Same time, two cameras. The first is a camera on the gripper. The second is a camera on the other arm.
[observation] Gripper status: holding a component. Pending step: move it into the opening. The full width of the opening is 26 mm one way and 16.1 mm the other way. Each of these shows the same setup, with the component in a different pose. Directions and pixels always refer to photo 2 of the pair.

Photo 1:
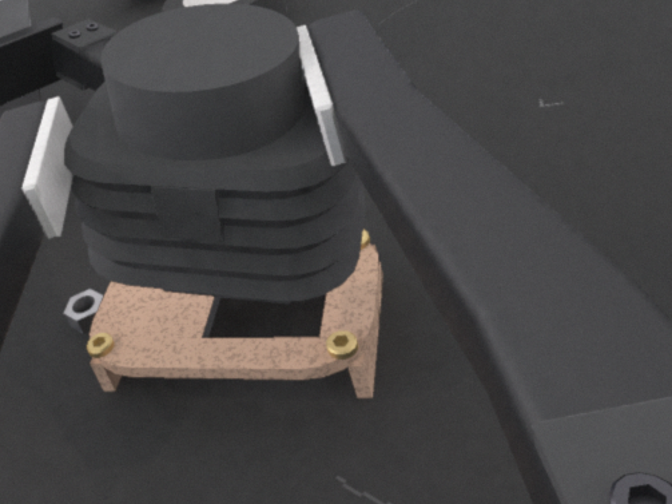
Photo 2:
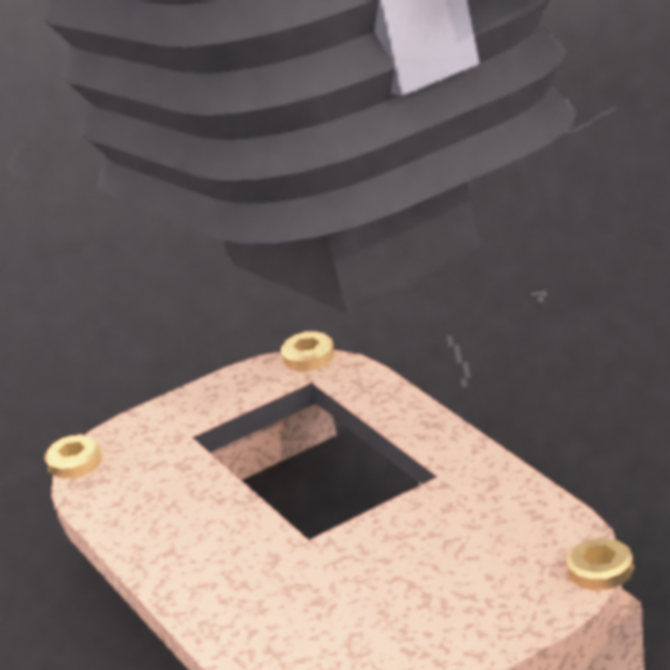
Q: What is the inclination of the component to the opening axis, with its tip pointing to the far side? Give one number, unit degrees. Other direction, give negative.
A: -8
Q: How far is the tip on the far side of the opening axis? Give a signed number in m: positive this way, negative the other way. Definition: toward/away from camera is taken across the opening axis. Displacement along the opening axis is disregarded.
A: 0.0044
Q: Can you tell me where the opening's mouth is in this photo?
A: (310, 456)
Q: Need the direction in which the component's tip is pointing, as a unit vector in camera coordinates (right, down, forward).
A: [0.24, 0.83, 0.51]
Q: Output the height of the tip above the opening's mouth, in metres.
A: 0.0199

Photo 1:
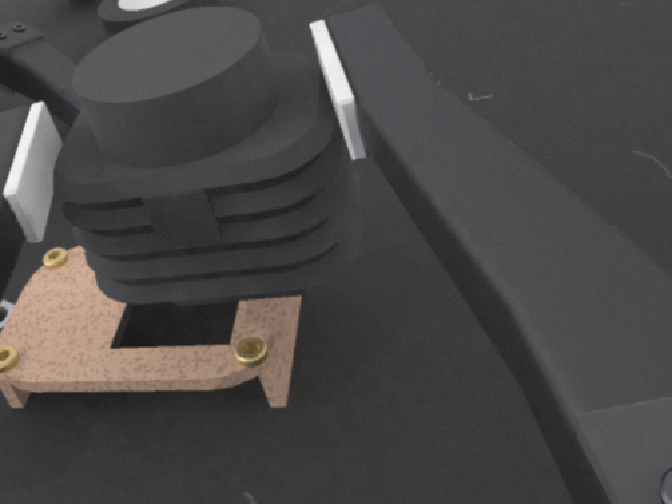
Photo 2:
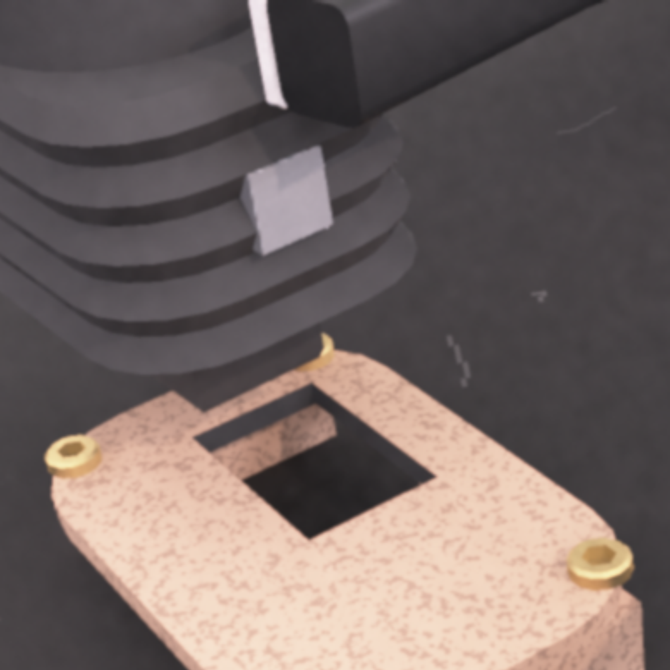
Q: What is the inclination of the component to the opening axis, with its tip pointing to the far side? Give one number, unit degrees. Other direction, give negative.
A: -1
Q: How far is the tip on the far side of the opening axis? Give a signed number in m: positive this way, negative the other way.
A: 0.0139
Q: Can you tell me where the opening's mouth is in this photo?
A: (310, 456)
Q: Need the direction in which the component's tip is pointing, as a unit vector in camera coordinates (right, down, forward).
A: [0.14, 0.77, 0.62]
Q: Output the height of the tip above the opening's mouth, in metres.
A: 0.0081

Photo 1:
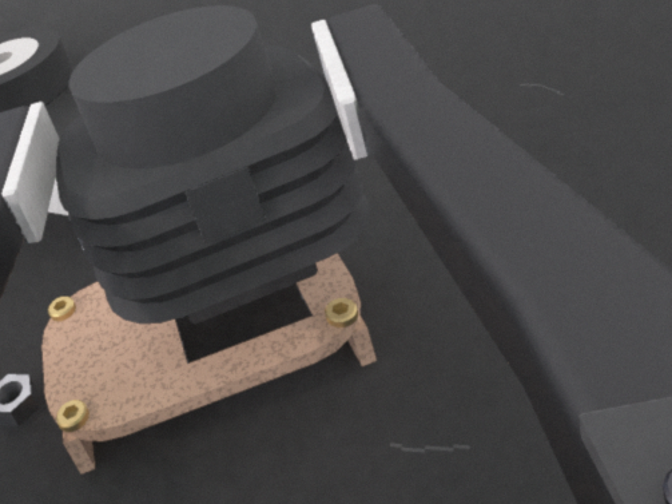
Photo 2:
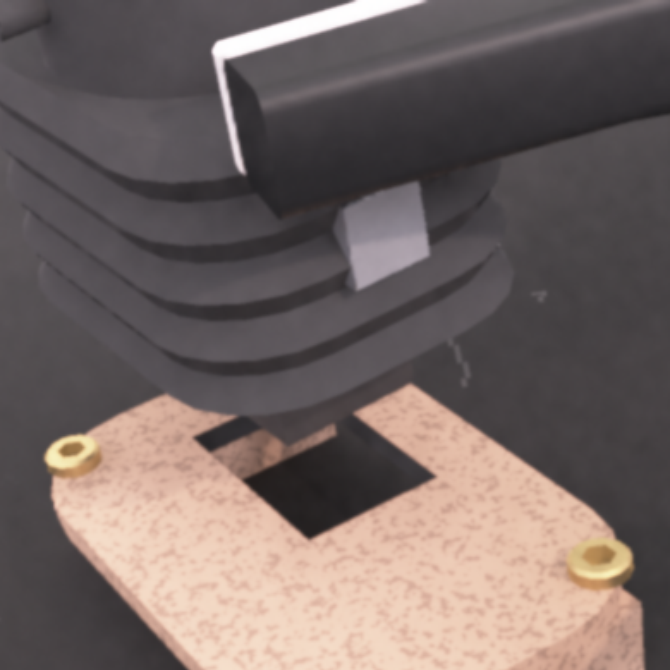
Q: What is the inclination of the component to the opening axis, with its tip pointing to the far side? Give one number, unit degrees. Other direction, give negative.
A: 1
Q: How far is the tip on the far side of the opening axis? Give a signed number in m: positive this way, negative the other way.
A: 0.0034
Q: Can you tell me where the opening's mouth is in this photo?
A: (310, 456)
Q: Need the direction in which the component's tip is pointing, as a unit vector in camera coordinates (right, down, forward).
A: [0.16, 0.75, 0.64]
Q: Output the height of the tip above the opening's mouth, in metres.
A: 0.0090

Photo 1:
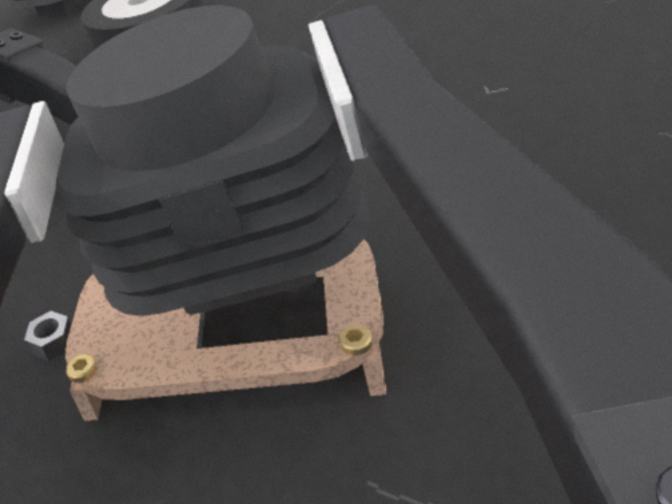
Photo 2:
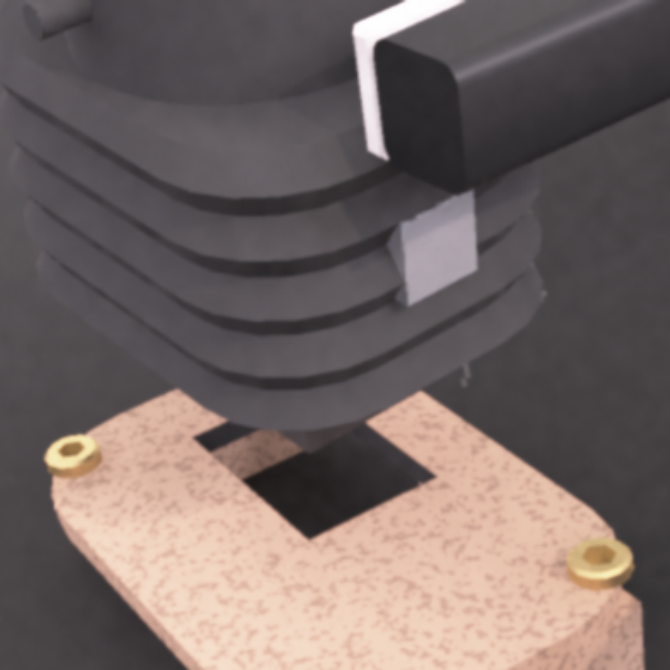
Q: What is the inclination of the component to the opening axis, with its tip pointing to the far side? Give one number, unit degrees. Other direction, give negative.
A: 4
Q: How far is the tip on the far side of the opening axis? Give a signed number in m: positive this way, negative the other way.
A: 0.0000
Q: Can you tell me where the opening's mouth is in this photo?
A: (310, 456)
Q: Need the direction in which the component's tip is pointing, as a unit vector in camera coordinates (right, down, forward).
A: [0.10, 0.72, 0.69]
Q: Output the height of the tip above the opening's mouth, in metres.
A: 0.0108
